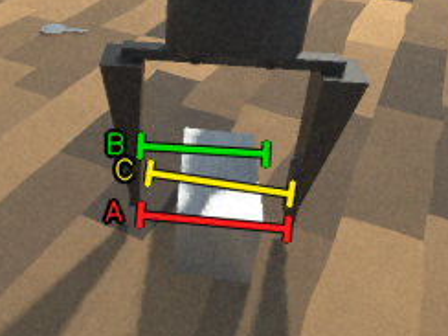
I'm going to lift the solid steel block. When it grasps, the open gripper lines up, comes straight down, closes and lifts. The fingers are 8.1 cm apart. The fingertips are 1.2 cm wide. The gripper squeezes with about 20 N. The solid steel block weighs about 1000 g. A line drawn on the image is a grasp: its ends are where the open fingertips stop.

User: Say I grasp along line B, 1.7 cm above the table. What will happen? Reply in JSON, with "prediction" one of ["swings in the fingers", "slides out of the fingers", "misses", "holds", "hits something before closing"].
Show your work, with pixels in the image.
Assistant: Open fingertips: [140, 146] and [266, 154]
Way in: clear.
Between the pads: nothing. They close 0.5 cm to the side of it.
Answer: {"prediction": "misses"}
